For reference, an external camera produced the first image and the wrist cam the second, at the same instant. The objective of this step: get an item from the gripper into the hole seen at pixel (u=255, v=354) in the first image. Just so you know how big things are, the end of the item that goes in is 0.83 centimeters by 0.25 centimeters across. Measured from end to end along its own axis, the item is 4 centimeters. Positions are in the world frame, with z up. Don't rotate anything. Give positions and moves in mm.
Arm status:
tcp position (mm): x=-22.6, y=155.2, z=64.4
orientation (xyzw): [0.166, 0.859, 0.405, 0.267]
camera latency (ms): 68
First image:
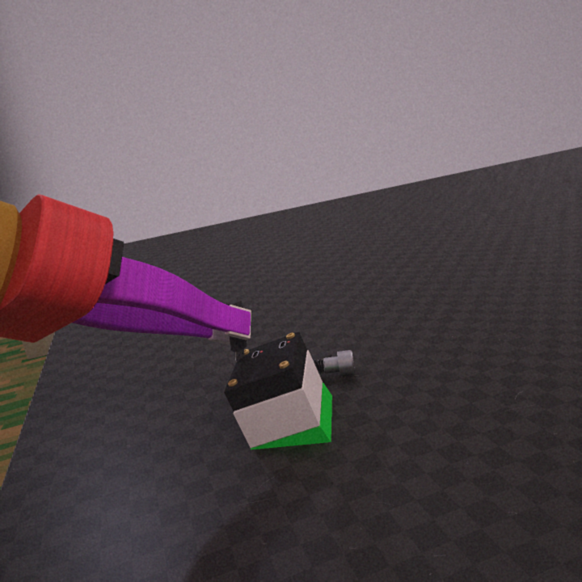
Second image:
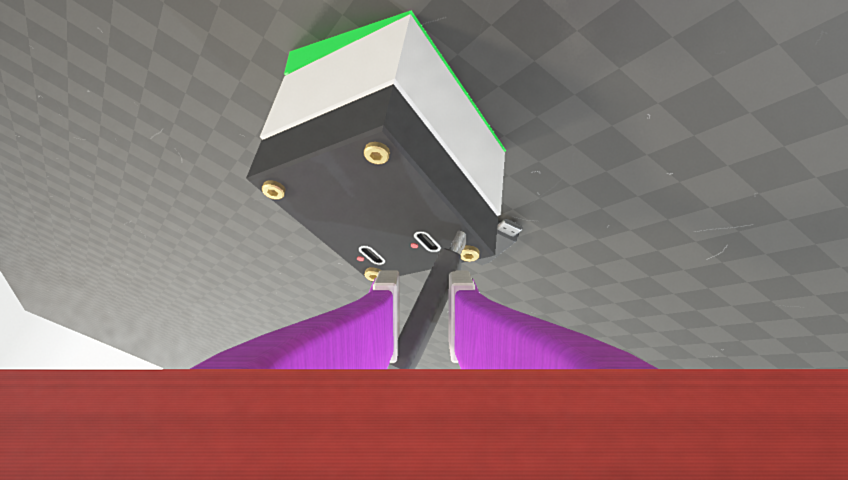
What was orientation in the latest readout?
[0.166, 0.859, 0.405, 0.267]
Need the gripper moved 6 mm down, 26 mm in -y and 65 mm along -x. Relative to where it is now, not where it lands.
x=-65.0, y=-26.0, z=-6.0
